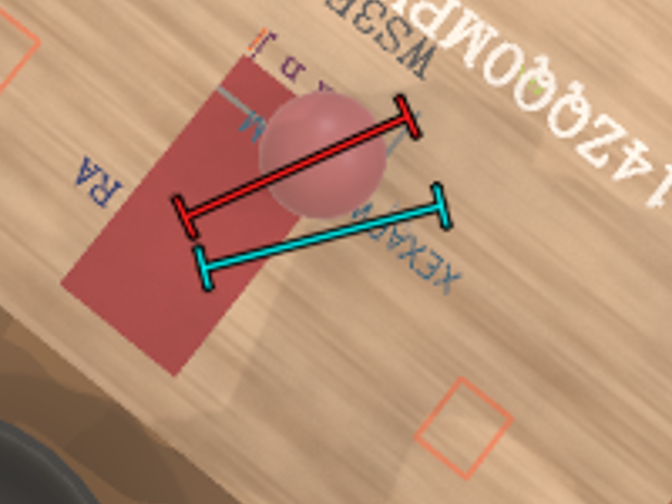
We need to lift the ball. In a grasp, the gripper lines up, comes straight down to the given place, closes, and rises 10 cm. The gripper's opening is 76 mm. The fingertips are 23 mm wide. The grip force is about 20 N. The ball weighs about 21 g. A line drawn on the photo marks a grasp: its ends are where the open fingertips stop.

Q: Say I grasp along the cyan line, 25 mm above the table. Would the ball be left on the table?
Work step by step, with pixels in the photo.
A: Open fingertips: [203, 268] and [441, 205]
Way in: clear.
The fingers overlap it by 10 mm from their tips.
They only catch its edge, so the first finger pushes it aside.
Answer: Yes.
